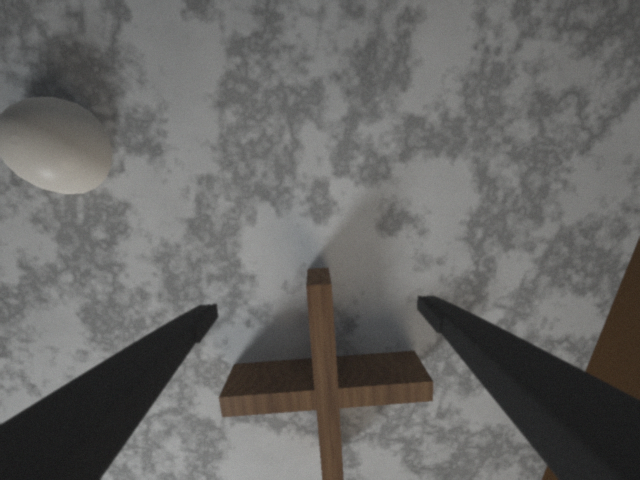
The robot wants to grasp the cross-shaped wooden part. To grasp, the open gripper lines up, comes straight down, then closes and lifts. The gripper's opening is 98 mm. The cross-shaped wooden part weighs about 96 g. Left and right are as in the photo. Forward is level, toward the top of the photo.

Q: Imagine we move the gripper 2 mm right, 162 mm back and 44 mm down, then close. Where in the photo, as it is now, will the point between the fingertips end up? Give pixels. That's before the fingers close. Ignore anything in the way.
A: (320, 472)

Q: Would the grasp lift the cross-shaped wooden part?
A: Yes

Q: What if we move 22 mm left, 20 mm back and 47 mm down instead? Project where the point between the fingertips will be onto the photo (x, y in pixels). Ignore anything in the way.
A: (285, 302)

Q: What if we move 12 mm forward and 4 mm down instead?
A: (317, 279)
